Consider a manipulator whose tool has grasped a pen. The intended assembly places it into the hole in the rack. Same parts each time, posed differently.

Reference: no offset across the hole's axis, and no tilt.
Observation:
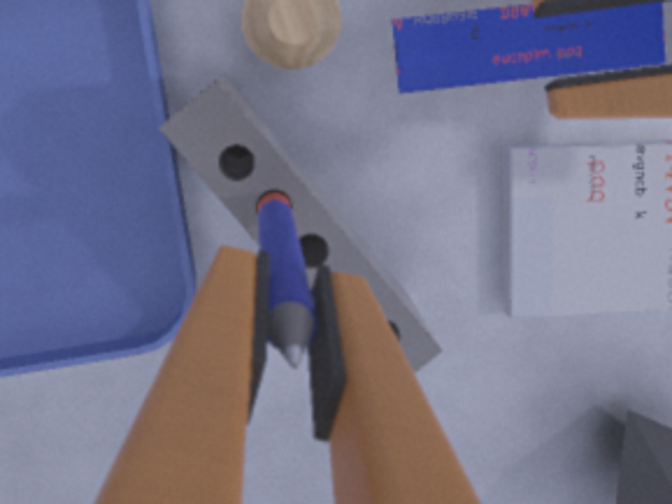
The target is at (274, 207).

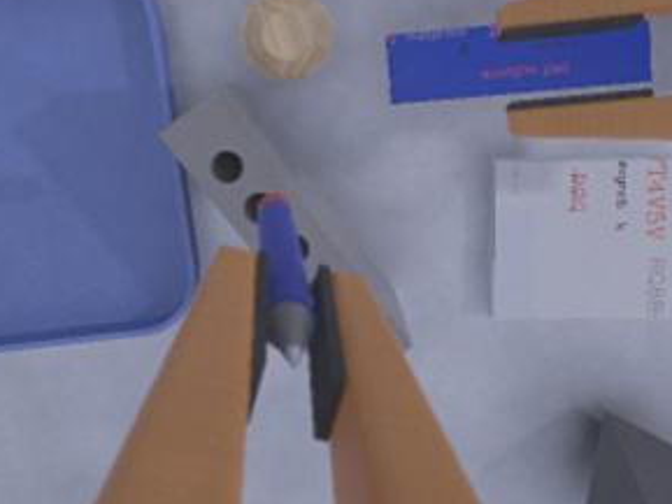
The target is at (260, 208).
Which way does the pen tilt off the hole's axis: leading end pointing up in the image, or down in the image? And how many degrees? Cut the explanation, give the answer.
1° down
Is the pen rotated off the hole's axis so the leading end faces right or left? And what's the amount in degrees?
5° left
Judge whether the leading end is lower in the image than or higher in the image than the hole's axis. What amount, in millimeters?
5 mm higher
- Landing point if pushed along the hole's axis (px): (277, 191)
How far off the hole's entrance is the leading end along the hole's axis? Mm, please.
Hard to tell from nearly end-on: probably 16 to 38 mm. A side view would settle it.

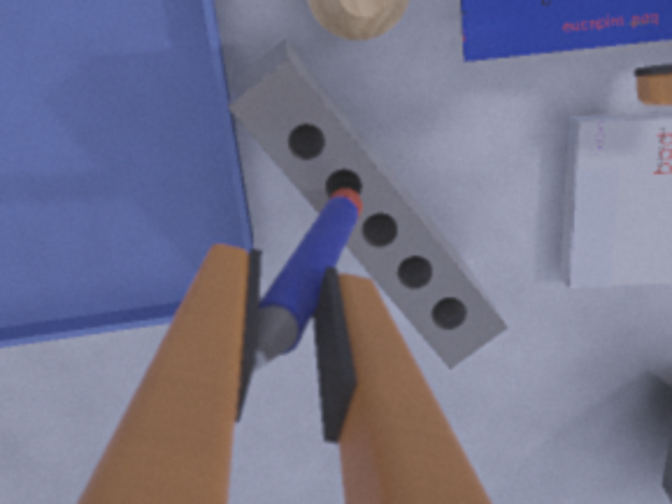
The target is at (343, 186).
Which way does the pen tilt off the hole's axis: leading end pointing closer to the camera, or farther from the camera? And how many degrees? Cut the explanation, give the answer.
8° farther
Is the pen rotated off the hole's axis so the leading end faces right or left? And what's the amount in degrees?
12° right
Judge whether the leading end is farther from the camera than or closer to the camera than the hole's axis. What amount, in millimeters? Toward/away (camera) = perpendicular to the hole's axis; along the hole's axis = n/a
5 mm farther
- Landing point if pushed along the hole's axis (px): (345, 203)
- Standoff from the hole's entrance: 1 mm

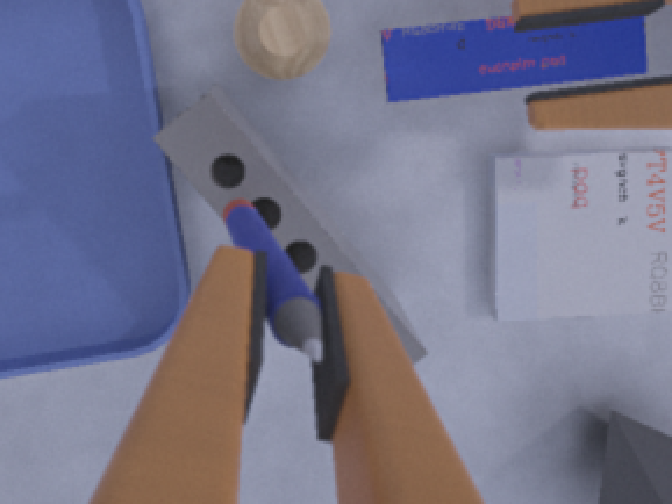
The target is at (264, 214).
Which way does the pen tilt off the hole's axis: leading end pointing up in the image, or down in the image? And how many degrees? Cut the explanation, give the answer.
1° down
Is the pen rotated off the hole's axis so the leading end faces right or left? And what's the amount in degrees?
8° left
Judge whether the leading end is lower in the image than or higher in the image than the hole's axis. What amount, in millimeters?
2 mm higher
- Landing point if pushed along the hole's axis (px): (239, 207)
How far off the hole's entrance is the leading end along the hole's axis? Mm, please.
Hard to tell from nearly end-on: probably 3 to 25 mm. A side view would settle it.

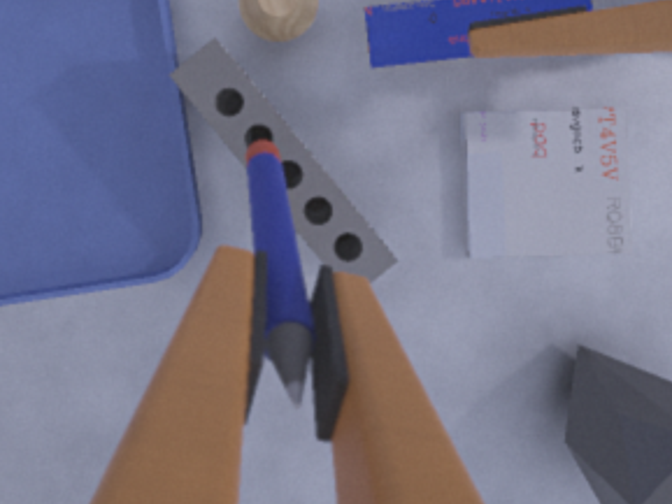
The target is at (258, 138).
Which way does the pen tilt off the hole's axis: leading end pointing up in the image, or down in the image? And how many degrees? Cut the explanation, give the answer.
19° up
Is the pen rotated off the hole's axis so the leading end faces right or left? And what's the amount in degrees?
5° left
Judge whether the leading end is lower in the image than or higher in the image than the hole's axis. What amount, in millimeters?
3 mm lower
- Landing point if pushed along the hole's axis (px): (268, 147)
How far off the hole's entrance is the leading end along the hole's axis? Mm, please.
Hard to tell from nearly end-on: probably 48 to 73 mm. A side view would settle it.
